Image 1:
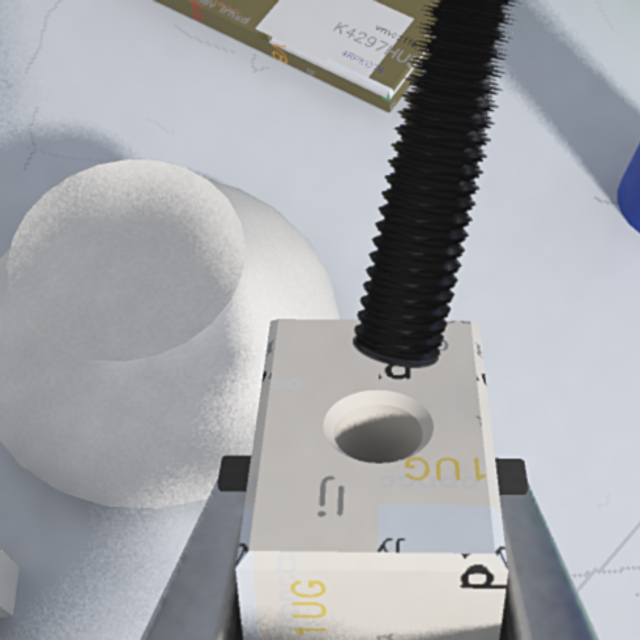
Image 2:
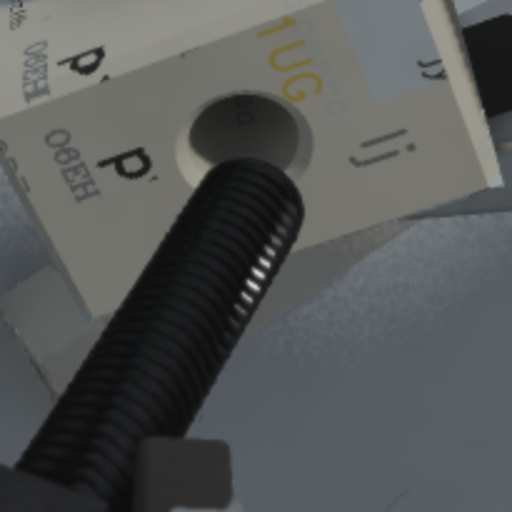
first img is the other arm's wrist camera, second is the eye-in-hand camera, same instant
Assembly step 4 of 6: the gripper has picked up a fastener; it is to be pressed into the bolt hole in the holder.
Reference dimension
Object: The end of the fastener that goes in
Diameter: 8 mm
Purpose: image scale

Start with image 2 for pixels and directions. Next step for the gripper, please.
Tilt the fastener's back end 20.8 deg right and 5.9 deg away from the camera, pivoting on its tip. Shift the fastener 1 mm away from the camera. Then guide it straight in.
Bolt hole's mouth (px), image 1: [378, 425]
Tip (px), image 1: [395, 352]
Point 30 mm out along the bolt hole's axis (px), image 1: [382, 125]
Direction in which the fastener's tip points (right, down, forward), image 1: [-0.20, 0.92, 0.35]
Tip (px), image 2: [252, 203]
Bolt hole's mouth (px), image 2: [244, 148]
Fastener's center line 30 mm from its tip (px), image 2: [99, 455]
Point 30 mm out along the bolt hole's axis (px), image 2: [272, 415]
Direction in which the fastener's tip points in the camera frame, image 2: [0.40, -0.54, 0.74]
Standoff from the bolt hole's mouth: 9 mm
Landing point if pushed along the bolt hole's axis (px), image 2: [245, 132]
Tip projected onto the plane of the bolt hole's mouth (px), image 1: [392, 429]
